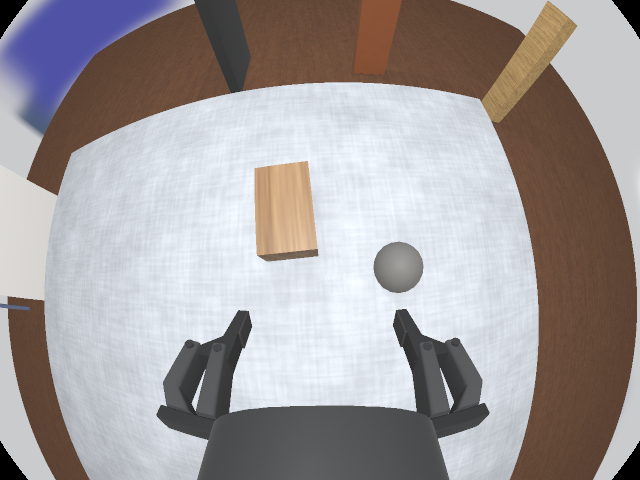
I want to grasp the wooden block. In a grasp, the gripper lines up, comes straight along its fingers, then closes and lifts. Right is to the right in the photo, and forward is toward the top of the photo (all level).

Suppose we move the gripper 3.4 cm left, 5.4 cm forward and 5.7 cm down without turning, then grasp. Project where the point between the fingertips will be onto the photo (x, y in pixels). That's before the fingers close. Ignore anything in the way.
(280, 244)

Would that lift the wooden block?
Yes
